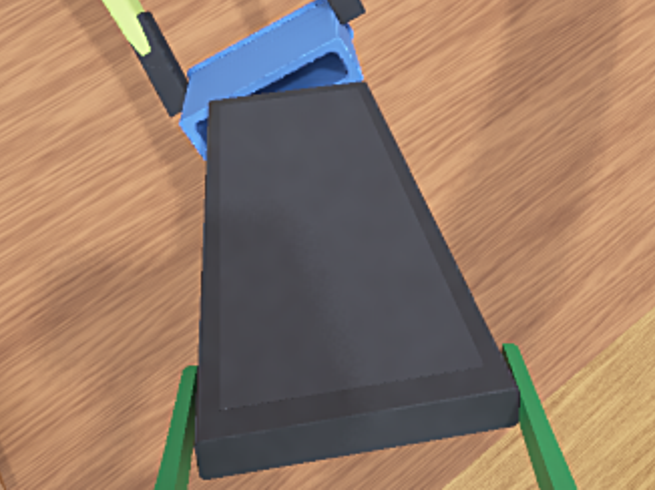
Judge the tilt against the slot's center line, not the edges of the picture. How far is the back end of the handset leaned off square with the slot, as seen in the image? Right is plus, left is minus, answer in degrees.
3°
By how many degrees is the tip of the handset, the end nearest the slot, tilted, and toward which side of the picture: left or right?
3° to the left
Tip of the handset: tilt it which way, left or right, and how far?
3° to the right
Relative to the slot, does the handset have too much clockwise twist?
Yes.
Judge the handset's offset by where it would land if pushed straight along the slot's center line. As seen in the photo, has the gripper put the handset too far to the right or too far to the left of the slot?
It has put it too far to the right.
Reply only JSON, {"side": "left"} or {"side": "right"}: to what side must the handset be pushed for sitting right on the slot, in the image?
{"side": "left"}
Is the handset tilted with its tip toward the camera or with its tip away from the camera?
It's tilted 2° with its tip away from the camera.
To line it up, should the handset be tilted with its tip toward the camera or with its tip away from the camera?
Tilt it 2° with its tip toward the camera.
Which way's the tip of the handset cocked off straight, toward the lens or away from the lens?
Away
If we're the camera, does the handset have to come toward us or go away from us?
away from us
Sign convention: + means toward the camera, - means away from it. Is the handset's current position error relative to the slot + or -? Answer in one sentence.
The error is +.
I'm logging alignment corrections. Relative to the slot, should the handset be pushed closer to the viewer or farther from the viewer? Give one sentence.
It should be pushed farther from the viewer.
